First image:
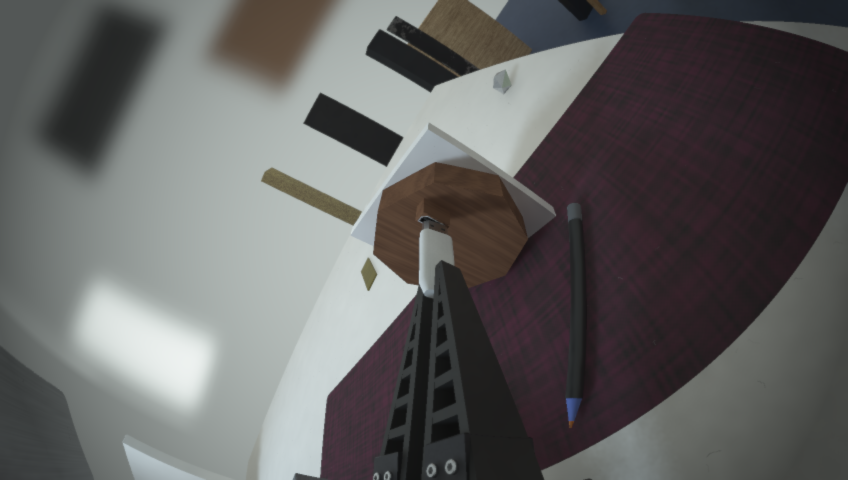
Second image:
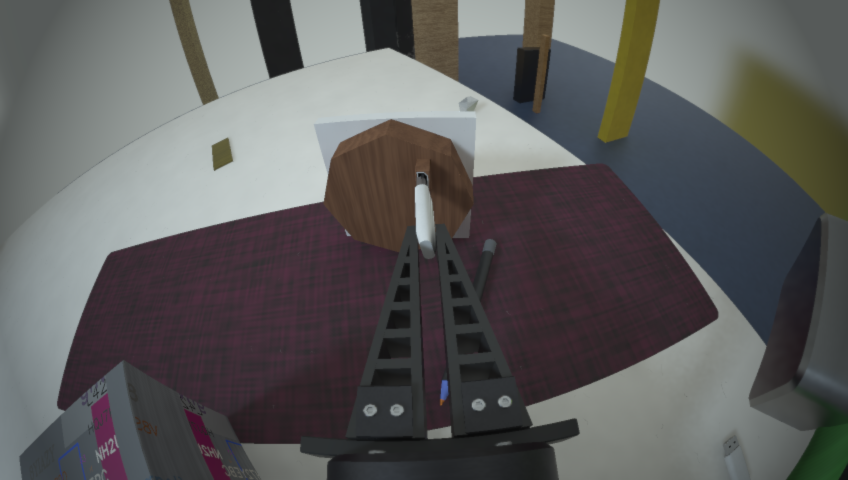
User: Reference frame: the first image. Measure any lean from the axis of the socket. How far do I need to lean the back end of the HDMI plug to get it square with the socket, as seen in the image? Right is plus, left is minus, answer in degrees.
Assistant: -3°

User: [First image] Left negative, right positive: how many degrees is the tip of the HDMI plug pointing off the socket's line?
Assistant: -3°

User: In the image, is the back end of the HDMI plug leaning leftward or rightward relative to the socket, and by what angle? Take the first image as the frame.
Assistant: Rightward, 3°

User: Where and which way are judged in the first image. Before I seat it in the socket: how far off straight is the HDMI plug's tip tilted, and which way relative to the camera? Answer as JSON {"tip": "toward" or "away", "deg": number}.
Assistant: {"tip": "away", "deg": 6}

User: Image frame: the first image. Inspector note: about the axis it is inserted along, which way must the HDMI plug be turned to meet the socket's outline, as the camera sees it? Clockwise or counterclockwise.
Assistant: clockwise

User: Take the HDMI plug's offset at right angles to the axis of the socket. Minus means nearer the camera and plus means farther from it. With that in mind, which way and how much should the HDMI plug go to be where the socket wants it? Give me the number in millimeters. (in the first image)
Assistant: -1 mm

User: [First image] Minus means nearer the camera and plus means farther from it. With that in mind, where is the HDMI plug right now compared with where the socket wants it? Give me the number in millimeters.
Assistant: +1 mm

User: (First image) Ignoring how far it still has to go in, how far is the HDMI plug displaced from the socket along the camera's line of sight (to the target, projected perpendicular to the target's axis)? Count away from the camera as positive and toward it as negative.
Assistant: +1 mm

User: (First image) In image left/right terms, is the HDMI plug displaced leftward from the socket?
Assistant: No
